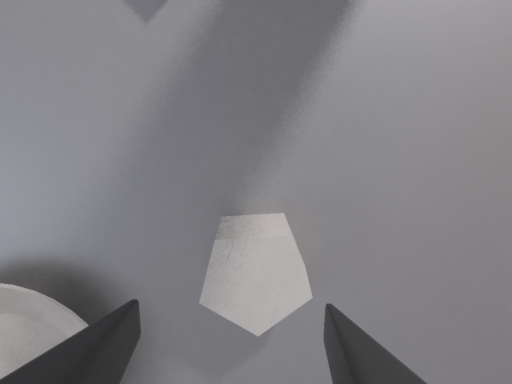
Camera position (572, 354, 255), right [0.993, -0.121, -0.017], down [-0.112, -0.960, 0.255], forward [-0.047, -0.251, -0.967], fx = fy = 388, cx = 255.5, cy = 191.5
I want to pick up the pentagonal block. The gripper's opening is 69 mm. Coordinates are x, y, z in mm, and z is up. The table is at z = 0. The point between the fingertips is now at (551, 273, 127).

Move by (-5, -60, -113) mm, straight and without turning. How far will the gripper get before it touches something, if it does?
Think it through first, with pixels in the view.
Path of the gripper's tip: (231, 319) to (249, 302)
Height above the table: 127 mm to 14 mm
After 95 mm, a finger hits the pentagonal block at (306, 297).
Answer: About 95 mm
